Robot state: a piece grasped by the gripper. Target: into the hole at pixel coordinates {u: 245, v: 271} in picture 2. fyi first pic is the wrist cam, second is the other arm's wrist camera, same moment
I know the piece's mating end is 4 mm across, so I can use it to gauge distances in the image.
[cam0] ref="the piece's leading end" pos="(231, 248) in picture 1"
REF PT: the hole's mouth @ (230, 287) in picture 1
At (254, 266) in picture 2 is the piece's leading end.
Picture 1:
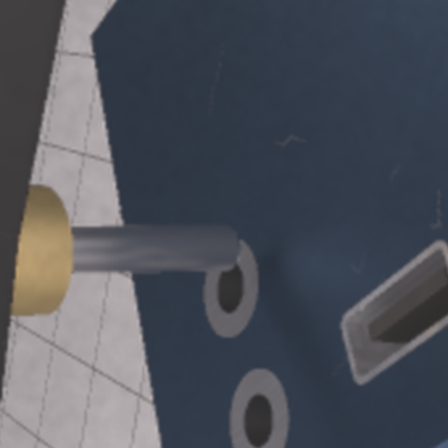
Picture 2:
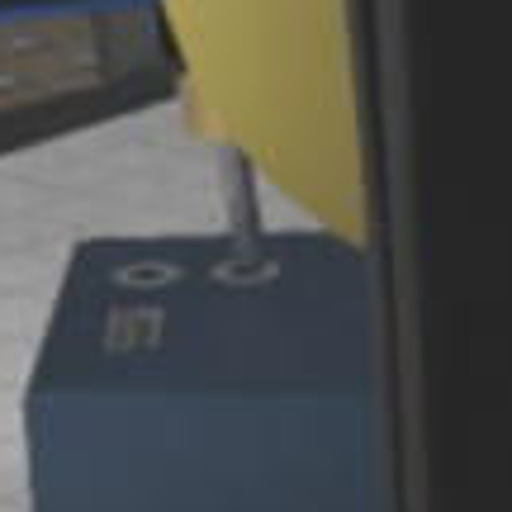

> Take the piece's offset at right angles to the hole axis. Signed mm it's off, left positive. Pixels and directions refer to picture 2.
-1 mm
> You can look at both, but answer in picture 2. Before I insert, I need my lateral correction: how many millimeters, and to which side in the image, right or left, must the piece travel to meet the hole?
1 mm, left
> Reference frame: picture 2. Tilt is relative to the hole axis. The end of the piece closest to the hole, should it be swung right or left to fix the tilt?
It should be swung left.
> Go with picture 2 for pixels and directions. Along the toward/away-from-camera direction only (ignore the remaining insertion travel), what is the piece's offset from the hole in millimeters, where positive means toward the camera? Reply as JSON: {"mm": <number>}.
{"mm": 5}
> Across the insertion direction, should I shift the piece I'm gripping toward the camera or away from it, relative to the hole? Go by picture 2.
I should shift it away from the camera.
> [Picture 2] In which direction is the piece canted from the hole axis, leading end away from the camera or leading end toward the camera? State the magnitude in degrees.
toward, 2 degrees
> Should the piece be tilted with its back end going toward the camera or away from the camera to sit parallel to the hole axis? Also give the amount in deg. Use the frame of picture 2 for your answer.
toward, 2 degrees
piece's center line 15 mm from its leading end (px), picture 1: (75, 249)
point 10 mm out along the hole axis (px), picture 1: (128, 277)
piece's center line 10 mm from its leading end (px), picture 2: (240, 190)
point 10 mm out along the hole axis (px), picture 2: (241, 196)
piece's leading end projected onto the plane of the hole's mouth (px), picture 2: (255, 282)
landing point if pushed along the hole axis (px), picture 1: (253, 250)
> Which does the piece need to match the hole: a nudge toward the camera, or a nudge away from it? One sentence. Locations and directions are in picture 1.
It needs a nudge away from the camera.
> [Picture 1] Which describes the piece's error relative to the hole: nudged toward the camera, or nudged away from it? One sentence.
It's nudged toward the camera.
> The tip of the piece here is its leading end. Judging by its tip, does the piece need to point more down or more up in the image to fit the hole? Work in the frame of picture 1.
down
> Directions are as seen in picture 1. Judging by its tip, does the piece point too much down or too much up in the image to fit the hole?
up
